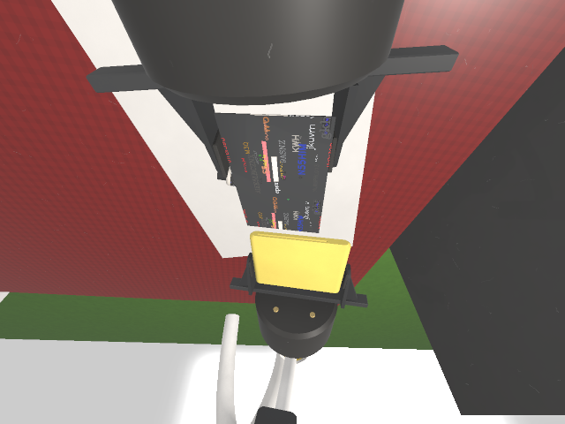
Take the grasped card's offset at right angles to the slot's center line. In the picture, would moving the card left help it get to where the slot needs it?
No
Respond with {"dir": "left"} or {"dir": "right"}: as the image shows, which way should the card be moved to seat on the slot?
{"dir": "right"}
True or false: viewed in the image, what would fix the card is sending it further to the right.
True
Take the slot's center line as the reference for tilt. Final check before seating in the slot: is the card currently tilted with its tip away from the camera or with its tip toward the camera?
It is tilted with its tip 13° away from the camera.
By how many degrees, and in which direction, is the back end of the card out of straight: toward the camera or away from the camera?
13°, toward the camera
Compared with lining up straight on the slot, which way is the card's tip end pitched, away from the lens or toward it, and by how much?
Away from the lens, 13°
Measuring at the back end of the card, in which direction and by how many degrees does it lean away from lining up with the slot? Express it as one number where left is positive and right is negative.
+2°
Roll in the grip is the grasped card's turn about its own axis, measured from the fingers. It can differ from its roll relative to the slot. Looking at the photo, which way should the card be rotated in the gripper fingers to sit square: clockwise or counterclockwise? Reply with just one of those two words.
counterclockwise
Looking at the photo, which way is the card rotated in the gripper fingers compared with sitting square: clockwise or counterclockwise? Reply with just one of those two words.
clockwise
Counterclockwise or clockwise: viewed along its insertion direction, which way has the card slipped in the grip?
It has slipped clockwise in the grip.
